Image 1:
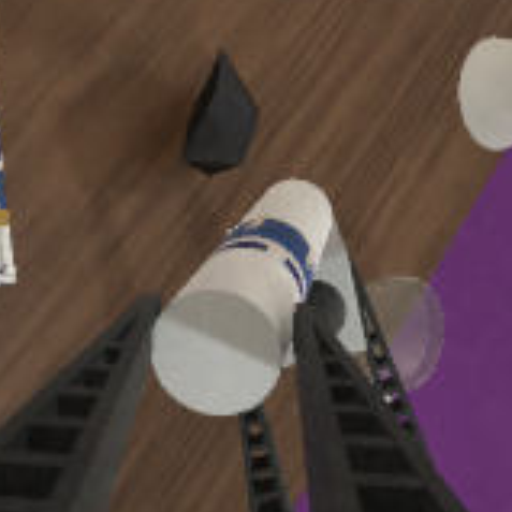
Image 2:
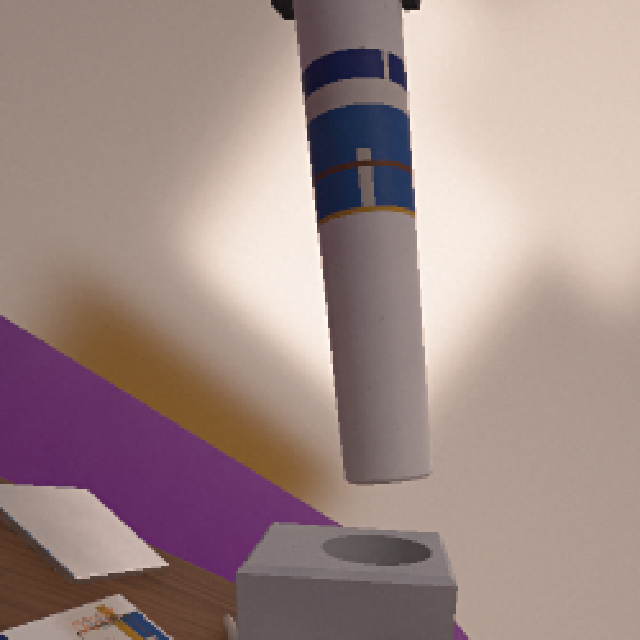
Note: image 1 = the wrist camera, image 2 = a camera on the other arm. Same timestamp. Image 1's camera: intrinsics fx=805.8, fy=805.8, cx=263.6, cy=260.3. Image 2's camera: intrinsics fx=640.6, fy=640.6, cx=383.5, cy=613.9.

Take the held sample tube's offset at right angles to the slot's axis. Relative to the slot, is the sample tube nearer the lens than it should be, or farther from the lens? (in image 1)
Nearer
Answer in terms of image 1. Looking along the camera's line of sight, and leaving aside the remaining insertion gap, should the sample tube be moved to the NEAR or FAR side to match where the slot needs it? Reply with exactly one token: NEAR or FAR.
FAR
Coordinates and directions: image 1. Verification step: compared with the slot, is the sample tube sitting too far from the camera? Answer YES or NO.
NO
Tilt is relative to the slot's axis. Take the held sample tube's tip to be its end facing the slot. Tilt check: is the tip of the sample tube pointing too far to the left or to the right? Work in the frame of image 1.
right
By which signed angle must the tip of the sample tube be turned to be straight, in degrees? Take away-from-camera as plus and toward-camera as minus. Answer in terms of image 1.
-3°
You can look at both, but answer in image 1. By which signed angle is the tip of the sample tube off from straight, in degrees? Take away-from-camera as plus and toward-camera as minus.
+3°
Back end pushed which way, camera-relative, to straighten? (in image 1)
Away from the camera.
